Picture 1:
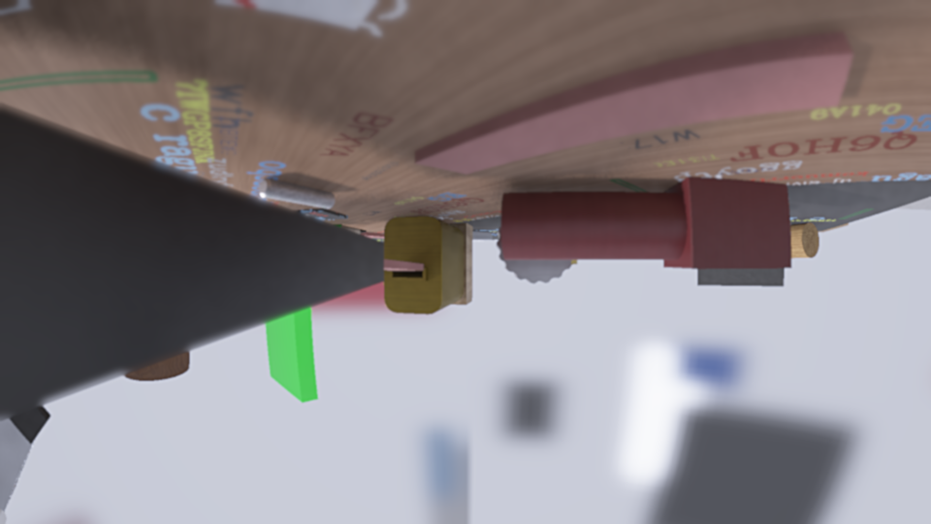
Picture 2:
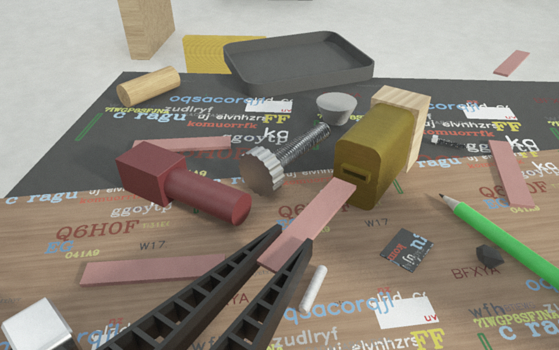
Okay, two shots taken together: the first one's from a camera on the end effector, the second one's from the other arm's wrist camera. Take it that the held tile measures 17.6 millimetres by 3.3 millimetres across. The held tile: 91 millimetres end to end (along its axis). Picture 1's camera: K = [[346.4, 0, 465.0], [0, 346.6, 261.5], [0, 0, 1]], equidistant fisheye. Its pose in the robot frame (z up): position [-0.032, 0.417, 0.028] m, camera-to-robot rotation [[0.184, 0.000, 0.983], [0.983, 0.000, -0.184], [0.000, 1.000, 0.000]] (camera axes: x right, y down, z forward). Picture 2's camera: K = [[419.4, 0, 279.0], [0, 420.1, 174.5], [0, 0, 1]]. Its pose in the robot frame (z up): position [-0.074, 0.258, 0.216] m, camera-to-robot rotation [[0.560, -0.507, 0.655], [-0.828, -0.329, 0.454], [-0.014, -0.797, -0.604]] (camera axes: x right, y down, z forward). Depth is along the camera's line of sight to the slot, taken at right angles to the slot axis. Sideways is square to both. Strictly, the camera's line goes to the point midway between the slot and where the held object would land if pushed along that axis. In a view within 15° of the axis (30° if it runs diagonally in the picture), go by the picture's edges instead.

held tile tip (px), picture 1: (407, 267)
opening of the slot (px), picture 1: (407, 274)
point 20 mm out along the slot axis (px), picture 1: (393, 275)
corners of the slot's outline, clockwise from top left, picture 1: (392, 270), (422, 270), (422, 277), (392, 277)
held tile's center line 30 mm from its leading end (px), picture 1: (386, 265)
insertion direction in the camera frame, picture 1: [0.18, 0.00, 0.98]
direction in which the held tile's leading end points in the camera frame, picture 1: [0.16, 0.04, 0.99]
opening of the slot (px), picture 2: (353, 174)
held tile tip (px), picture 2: (345, 183)
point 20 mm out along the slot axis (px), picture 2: (340, 189)
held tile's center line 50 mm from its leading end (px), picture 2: (307, 225)
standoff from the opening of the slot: 7 mm
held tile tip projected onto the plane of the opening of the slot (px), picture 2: (349, 177)
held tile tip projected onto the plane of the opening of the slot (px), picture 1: (412, 267)

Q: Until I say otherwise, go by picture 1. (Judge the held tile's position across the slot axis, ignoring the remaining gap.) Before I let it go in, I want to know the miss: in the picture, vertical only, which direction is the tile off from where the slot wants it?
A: Up

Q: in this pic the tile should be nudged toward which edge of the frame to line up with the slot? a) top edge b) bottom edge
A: b

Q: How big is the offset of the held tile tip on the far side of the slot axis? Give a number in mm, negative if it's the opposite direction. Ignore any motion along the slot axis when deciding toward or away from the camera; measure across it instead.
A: -3

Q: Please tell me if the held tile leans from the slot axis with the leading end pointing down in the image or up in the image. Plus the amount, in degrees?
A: down, 2.2 deg

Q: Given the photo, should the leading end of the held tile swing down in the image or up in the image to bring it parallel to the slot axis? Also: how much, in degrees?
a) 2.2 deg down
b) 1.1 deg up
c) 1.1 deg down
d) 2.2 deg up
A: d
